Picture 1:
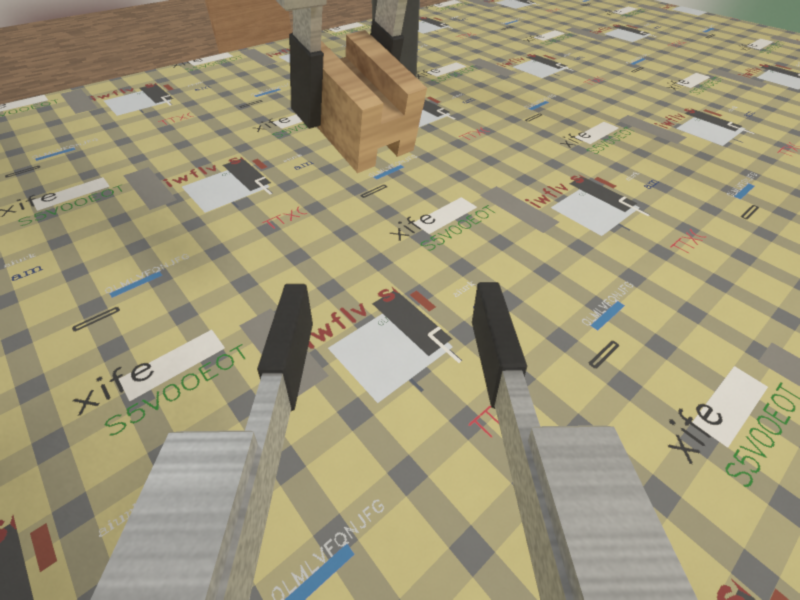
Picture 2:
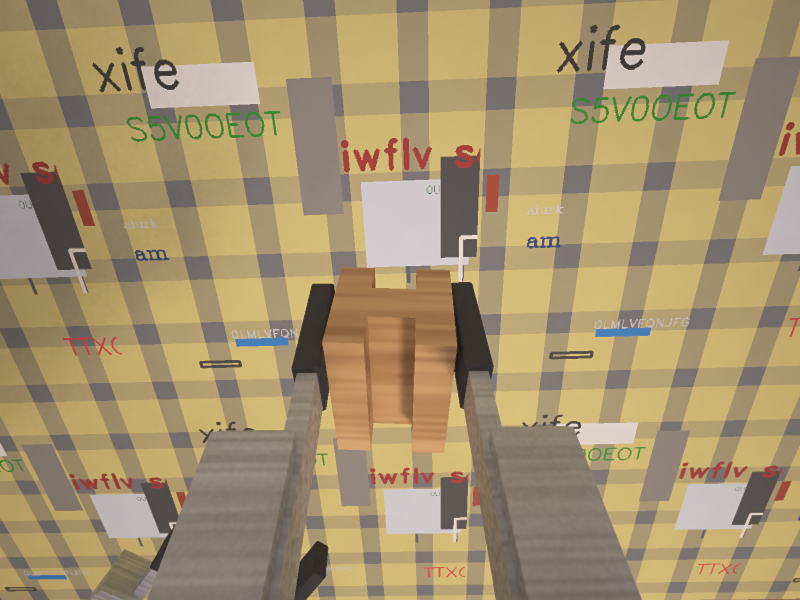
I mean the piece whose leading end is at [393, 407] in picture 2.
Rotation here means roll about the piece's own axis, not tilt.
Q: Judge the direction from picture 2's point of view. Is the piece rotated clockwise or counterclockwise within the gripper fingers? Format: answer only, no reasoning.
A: clockwise
